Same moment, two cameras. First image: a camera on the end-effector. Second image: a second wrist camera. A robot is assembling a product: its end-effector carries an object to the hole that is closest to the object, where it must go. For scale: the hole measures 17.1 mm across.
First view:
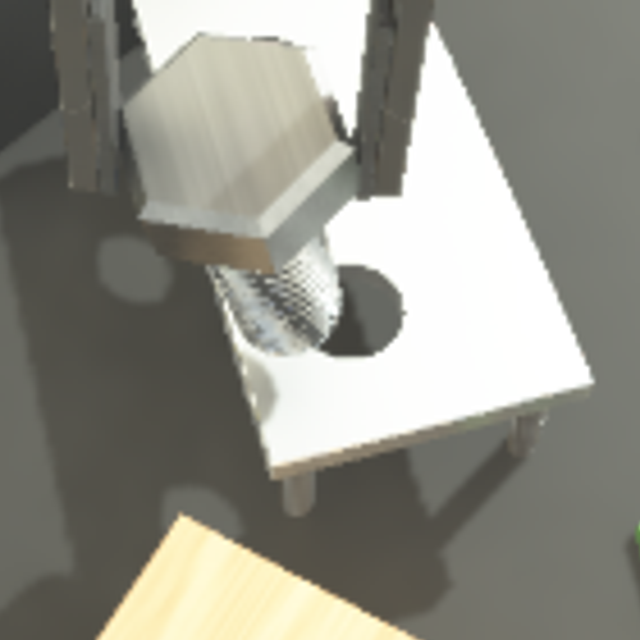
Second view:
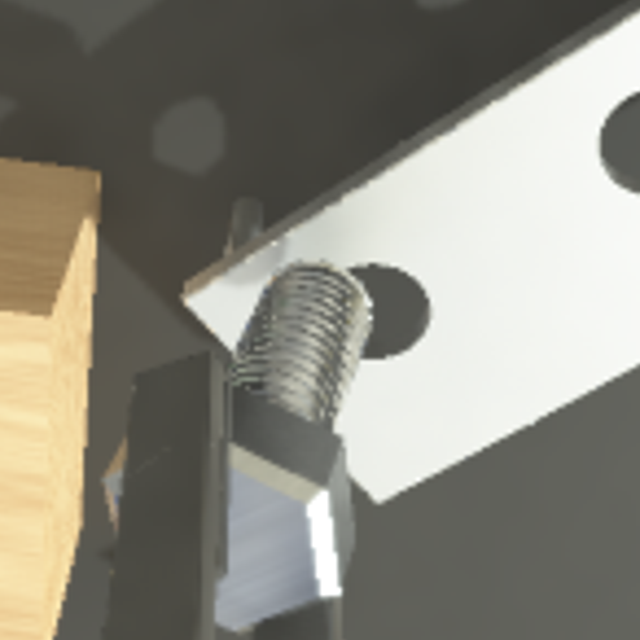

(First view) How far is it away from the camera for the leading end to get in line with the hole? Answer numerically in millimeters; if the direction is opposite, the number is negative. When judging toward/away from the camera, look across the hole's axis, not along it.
5
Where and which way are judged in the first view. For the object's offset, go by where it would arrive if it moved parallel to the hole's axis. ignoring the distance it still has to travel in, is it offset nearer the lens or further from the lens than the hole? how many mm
nearer the lens, 5 mm
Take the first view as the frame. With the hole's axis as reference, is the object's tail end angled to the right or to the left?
Left
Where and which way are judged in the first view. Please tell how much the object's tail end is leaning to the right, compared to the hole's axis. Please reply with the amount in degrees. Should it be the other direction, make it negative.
-7
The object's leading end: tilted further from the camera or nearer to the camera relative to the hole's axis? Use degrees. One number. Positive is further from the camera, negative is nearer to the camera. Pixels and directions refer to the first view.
8
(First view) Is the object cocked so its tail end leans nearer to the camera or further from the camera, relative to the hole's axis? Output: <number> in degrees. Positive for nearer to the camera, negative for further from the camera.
8
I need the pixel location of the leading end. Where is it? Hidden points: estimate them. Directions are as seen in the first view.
(288, 307)
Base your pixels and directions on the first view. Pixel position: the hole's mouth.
(349, 310)
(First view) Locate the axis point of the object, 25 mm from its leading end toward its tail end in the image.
(262, 230)
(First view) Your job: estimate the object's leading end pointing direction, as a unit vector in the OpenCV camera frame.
[0.17, 0.38, 0.91]
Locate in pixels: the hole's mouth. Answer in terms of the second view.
(373, 312)
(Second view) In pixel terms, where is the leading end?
(318, 307)
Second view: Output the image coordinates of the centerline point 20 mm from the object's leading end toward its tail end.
(285, 385)
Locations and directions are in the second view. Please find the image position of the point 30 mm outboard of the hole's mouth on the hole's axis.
(372, 445)
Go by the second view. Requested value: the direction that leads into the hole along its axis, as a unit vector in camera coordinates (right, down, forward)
[0.09, -0.57, 0.81]
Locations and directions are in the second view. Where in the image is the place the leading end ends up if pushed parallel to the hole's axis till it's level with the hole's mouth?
(320, 272)
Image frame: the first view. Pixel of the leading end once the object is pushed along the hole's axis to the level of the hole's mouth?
(288, 337)
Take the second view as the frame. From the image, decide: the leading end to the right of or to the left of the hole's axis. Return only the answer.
Left
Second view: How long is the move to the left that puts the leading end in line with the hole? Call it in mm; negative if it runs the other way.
-8
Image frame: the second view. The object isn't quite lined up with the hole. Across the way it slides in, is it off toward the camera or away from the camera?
toward
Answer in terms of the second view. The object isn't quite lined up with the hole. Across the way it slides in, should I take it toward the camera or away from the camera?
away
